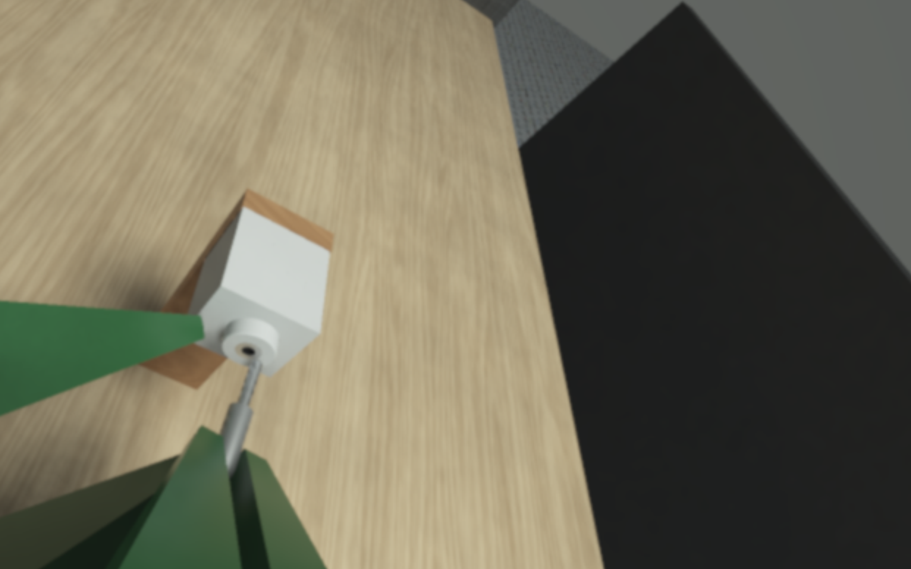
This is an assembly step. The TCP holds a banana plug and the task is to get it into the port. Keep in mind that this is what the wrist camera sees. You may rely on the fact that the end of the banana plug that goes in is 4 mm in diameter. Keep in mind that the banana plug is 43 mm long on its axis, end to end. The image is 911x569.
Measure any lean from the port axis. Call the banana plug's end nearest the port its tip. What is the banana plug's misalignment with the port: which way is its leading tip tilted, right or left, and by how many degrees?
Right, 6 degrees
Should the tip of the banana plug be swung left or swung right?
It should be swung left.
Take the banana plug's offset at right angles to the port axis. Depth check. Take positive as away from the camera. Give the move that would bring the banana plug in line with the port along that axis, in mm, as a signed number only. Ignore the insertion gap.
-4.7
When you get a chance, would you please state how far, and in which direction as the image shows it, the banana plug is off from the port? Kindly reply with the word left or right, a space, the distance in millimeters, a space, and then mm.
right 3.6 mm
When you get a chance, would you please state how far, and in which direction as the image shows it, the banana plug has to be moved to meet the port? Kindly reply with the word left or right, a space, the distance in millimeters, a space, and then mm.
left 3.6 mm
